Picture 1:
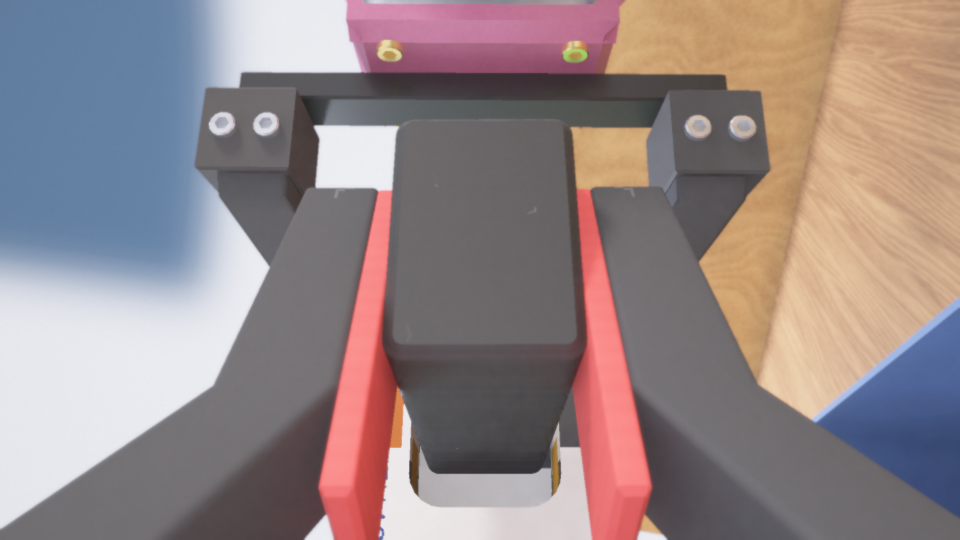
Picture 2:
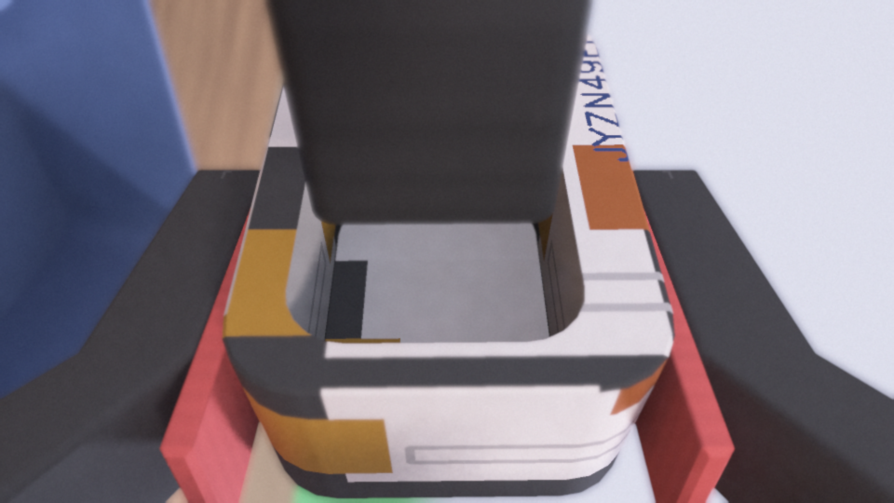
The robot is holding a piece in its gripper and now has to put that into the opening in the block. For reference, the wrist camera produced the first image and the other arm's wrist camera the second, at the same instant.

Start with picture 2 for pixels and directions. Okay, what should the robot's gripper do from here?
It's lined up and straight, so slide it straight in.

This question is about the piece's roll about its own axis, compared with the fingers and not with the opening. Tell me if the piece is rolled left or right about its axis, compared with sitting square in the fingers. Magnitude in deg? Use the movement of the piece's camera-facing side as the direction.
0°
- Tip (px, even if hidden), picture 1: [484, 393]
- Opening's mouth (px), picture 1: [484, 406]
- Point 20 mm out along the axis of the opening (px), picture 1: [484, 366]
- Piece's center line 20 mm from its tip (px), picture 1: [484, 346]
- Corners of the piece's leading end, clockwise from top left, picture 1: [438, 325], [531, 325], [536, 468], [434, 468]
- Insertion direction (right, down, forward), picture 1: [0.01, 0.44, 0.90]
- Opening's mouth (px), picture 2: [435, 194]
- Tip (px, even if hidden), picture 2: [434, 120]
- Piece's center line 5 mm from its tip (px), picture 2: [433, 65]
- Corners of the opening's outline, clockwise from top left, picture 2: [322, 89], [548, 88], [594, 341], [275, 344]
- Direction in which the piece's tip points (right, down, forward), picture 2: [0.00, 0.64, 0.77]
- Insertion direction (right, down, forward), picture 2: [0.00, 0.64, 0.77]
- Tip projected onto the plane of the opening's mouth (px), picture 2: [435, 192]
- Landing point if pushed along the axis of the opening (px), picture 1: [485, 407]

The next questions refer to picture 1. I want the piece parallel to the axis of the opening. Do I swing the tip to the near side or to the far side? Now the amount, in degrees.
0°
